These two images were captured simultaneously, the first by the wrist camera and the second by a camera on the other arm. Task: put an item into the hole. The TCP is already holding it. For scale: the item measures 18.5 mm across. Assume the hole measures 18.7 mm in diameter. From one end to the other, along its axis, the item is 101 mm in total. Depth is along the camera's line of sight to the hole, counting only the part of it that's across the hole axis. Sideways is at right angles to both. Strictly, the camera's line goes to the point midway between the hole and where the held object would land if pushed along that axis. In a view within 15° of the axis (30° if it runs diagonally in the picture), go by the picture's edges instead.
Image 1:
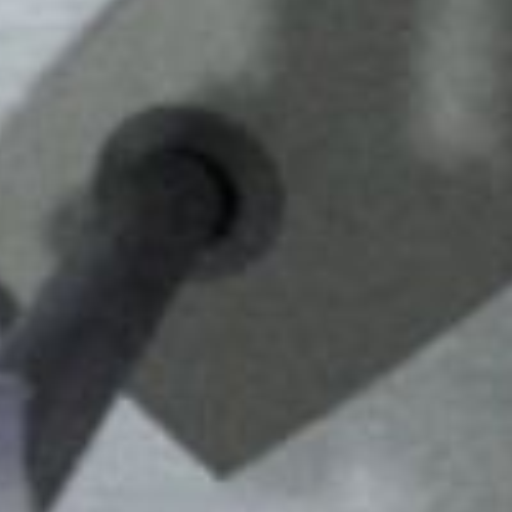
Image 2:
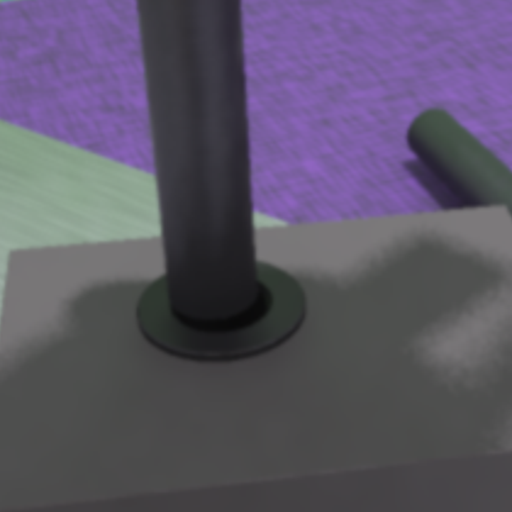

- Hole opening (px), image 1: [184, 199]
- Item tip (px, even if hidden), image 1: [170, 196]
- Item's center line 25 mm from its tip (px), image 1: [124, 270]
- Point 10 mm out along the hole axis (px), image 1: [167, 227]
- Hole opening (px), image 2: [221, 302]
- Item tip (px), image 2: [213, 296]
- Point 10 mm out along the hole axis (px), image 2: [218, 261]
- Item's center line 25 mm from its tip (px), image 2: [204, 191]
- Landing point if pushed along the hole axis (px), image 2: [213, 297]
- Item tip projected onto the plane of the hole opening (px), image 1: [170, 195]

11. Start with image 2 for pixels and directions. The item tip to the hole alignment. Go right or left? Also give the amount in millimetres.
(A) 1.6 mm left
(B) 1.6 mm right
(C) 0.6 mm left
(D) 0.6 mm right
B

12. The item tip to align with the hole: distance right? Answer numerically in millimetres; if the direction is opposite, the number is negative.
1.6
